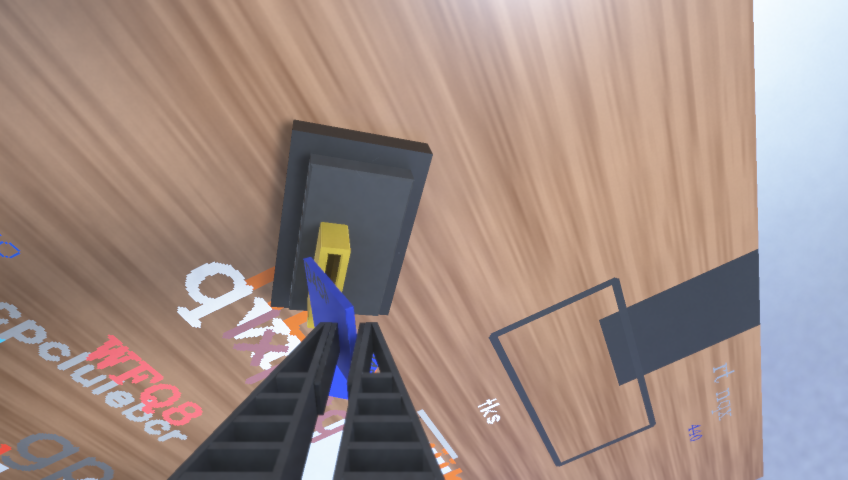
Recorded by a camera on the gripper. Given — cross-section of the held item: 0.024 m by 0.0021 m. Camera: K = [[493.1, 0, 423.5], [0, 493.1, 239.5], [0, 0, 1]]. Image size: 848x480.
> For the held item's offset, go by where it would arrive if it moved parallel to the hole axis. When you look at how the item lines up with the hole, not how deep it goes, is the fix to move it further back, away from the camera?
Yes
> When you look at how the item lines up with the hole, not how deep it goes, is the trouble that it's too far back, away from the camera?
No
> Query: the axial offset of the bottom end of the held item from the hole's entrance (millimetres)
4.1 mm
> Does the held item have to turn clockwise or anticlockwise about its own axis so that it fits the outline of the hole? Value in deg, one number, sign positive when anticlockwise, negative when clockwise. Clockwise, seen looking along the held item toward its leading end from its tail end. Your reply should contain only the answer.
-14
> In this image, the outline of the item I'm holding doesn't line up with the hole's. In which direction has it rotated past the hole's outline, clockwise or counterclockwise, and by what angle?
Counterclockwise, 14°.
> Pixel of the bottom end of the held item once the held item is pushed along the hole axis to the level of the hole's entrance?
[312, 286]
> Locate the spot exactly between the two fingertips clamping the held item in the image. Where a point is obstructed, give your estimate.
[349, 336]
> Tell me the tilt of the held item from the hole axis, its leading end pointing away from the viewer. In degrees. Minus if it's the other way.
12
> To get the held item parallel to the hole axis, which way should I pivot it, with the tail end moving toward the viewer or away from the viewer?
Away
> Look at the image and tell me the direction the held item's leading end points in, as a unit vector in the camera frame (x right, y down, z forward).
[-0.49, -0.33, 0.81]
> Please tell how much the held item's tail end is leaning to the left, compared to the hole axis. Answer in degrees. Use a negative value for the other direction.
-18
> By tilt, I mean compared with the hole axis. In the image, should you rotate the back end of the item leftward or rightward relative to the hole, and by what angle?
Leftward, 18°
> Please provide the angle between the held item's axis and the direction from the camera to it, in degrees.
31 deg
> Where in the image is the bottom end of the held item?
[312, 295]
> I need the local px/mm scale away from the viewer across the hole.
2.7
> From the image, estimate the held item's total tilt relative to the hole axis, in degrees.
21 deg
